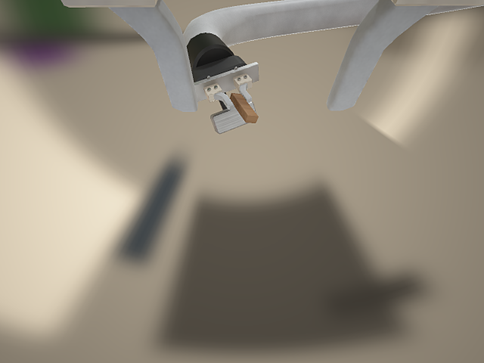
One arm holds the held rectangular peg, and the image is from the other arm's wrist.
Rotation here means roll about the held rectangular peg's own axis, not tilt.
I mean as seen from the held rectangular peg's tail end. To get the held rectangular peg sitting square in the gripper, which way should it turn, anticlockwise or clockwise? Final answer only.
clockwise

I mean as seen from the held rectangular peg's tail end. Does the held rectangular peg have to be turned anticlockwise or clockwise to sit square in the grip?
clockwise

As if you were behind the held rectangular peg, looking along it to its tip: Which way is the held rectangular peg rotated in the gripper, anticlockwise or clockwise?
anticlockwise

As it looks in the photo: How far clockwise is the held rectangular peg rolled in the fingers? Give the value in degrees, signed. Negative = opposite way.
27

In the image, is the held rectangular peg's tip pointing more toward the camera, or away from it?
toward
